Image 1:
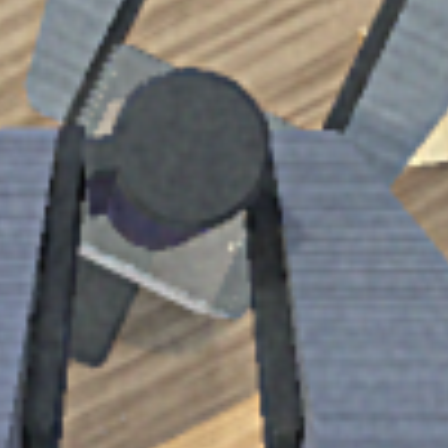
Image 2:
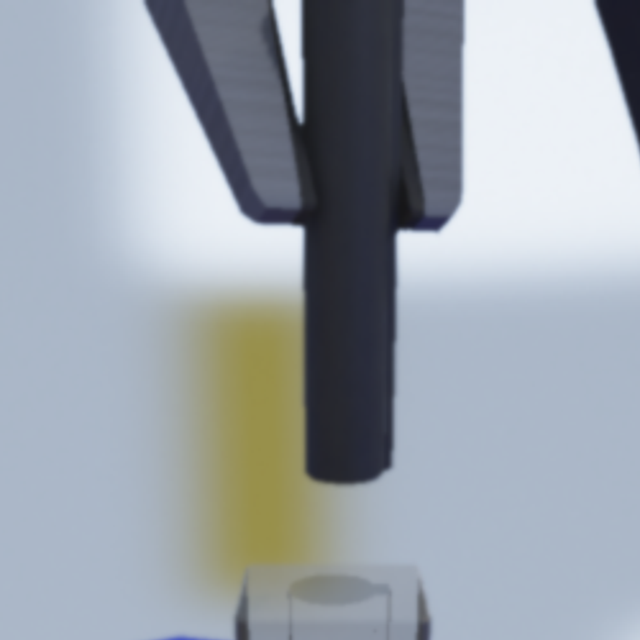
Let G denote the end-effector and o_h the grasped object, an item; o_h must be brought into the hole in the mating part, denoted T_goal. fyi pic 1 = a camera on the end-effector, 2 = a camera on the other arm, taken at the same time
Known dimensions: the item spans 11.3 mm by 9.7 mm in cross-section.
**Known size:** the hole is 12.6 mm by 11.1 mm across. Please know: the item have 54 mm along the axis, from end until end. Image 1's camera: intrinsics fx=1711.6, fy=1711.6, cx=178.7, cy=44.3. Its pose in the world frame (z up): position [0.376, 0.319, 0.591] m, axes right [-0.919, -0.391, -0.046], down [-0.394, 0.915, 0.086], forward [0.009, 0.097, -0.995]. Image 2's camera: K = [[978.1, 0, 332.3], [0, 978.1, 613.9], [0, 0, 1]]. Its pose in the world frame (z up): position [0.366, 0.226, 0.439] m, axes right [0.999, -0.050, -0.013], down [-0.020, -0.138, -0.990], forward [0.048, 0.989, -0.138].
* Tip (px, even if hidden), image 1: (157, 196)
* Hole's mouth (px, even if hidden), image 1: (179, 179)
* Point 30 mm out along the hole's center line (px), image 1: (198, 156)
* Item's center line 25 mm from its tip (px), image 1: (169, 178)
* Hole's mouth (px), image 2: (332, 589)
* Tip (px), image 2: (344, 475)
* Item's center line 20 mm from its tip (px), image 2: (345, 305)
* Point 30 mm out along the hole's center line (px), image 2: (332, 341)
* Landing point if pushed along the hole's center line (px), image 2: (343, 580)
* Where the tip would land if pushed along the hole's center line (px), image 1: (151, 203)
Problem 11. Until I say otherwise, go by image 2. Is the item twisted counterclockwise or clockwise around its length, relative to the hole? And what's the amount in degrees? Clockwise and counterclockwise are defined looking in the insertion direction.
32 deg counterclockwise
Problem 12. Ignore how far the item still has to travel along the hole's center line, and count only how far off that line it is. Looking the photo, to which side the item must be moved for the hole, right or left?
Left
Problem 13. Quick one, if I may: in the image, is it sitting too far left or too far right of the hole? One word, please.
right
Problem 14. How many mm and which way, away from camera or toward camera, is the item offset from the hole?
3 mm away from the camera.
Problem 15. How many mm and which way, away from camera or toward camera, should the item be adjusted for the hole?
3 mm toward the camera.
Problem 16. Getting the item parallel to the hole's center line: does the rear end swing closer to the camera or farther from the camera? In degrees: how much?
0 deg
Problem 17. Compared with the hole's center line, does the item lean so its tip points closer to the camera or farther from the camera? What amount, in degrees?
0 deg
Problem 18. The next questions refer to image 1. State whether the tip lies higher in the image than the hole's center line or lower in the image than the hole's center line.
Lower
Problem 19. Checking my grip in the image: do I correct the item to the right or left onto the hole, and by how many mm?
Right, 3 mm
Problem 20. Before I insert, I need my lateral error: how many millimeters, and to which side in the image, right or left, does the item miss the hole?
3 mm, left
